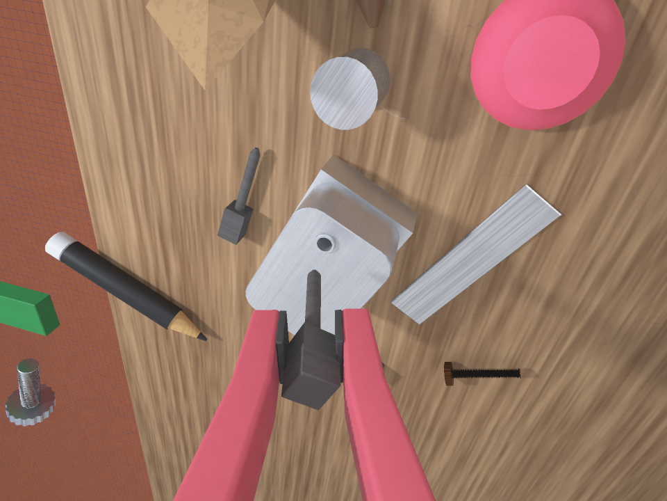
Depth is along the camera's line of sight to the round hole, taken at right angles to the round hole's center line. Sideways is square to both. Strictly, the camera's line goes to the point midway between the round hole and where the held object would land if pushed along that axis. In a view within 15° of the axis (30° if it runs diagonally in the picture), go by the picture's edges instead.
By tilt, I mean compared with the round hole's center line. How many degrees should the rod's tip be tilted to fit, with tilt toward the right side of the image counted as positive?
15°
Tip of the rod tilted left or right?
Left
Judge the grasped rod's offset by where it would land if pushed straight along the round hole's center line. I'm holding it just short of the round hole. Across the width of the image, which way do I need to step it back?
To the left.
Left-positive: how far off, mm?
-1.7 mm
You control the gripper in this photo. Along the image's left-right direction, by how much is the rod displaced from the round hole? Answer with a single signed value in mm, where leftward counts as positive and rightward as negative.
-1.7 mm
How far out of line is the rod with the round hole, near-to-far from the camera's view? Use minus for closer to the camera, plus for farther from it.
+3.8 mm
